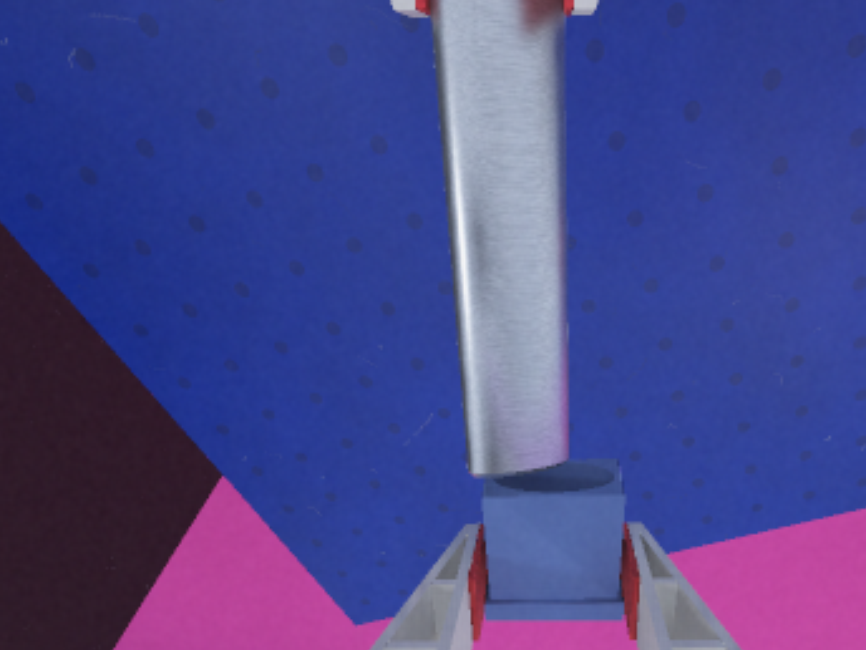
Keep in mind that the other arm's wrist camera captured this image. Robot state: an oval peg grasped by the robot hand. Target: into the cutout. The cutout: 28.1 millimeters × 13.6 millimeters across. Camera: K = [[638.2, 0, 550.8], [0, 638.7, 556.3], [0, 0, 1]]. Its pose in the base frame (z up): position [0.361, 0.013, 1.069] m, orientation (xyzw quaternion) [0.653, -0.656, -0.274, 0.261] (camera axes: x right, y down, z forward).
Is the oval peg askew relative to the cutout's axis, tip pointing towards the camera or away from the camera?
towards
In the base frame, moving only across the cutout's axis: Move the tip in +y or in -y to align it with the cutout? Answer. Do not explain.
-y
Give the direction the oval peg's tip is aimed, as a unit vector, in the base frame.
[-0.94, -0.02, 0.33]
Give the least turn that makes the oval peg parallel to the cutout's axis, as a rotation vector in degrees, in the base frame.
[0, -12, -1]
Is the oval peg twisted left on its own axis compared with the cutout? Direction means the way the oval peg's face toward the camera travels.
no
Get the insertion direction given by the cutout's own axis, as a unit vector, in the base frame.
[-0.99, 0.00, 0.13]
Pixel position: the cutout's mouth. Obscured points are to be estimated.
[553, 476]
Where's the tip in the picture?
[520, 469]
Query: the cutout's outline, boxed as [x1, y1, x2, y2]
[493, 462, 613, 492]
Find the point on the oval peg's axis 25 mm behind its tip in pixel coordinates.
[515, 354]
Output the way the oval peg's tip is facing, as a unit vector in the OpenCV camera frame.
[0.02, 0.91, 0.42]
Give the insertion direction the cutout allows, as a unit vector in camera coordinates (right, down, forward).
[0.01, 0.80, 0.61]
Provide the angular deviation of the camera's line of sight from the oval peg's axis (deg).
73
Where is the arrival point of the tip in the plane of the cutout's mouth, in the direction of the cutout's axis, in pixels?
[520, 479]
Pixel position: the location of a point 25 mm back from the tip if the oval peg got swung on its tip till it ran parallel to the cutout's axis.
[515, 360]
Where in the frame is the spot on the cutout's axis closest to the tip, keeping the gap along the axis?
[553, 466]
